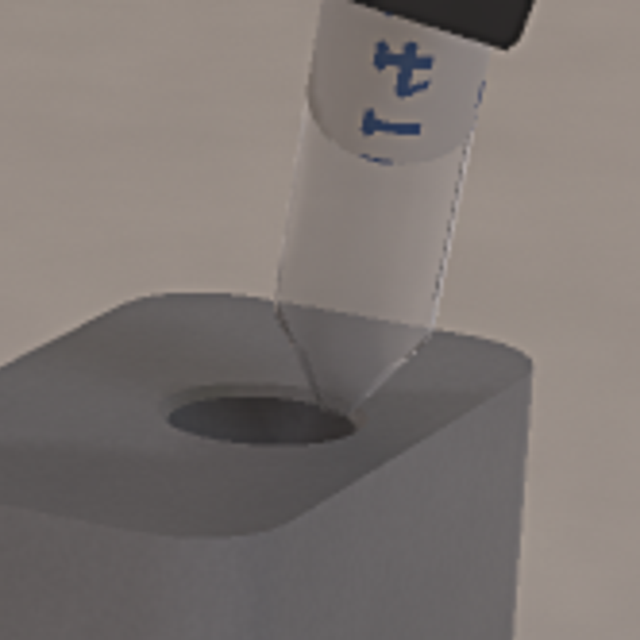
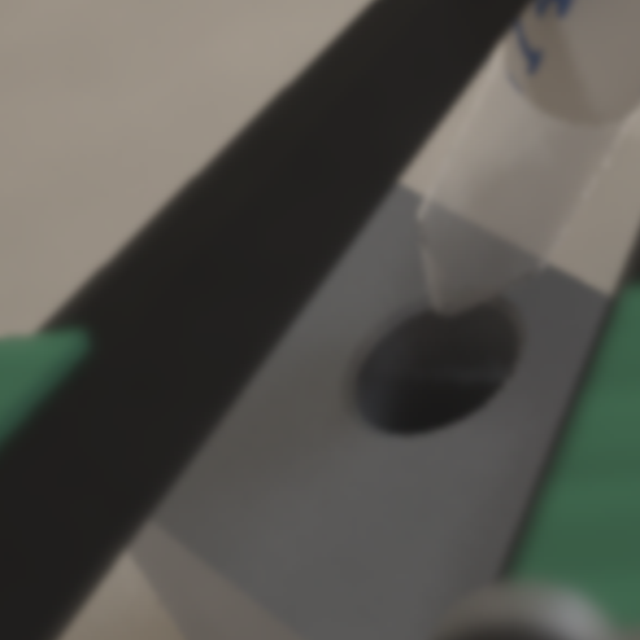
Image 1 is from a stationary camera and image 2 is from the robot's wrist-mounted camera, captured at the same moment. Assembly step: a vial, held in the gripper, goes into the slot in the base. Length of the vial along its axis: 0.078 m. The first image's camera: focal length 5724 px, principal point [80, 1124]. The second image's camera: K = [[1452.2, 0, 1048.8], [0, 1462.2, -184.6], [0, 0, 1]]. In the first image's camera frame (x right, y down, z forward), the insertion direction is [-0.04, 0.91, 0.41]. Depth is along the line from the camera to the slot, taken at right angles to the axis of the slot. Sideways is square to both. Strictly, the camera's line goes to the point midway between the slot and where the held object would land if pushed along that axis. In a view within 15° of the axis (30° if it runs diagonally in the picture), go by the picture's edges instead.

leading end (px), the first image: [337, 400]
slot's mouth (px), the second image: [435, 359]

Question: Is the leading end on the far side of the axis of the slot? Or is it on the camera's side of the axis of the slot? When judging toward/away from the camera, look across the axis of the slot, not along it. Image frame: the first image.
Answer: far side

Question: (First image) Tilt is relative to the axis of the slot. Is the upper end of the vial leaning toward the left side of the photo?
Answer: No

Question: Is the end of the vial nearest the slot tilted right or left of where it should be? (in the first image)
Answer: left
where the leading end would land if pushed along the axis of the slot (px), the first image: [336, 413]
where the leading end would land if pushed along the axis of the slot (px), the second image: [450, 307]
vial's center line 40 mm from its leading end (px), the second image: [582, 58]
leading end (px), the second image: [448, 301]
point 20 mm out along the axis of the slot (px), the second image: [382, 228]
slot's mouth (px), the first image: [262, 413]

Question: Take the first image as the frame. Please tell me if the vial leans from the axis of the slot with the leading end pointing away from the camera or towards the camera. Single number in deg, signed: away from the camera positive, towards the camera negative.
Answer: +33

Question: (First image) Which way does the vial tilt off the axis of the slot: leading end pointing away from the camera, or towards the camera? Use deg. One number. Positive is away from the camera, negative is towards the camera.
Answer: +33

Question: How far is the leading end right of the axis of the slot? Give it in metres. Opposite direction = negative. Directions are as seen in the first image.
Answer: +0.007
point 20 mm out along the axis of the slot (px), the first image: [274, 193]

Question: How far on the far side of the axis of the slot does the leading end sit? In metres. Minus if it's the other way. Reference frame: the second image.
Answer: +0.006
